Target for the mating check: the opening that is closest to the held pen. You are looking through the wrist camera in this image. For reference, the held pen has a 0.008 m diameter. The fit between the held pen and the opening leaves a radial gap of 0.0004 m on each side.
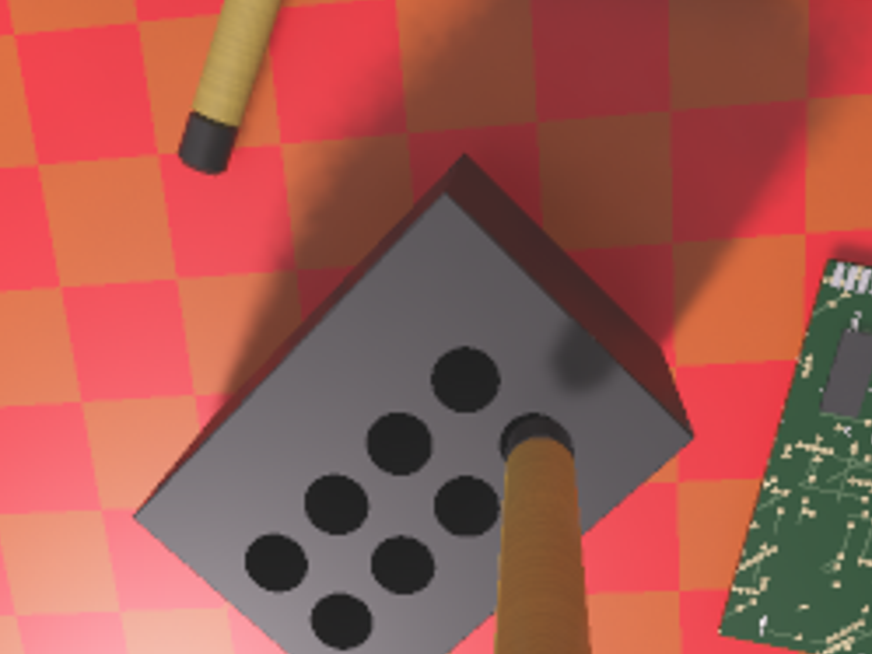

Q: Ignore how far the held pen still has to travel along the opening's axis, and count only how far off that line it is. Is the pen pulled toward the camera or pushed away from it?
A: pulled
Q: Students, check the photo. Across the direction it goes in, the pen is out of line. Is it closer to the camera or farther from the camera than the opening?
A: Closer
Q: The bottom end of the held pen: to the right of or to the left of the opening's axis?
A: right
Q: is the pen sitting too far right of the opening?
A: yes
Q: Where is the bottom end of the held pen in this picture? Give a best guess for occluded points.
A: (540, 446)
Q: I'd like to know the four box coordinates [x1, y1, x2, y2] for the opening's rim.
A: [499, 413, 567, 477]
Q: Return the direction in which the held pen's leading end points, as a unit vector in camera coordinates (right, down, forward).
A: [0.10, -0.33, 0.94]
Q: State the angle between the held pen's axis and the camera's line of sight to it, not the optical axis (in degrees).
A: 19°
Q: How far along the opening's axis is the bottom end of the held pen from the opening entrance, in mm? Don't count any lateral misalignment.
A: 7.4 mm
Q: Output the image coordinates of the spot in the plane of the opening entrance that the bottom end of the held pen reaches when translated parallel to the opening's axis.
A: (539, 427)
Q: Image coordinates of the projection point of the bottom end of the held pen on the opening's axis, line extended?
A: (533, 464)
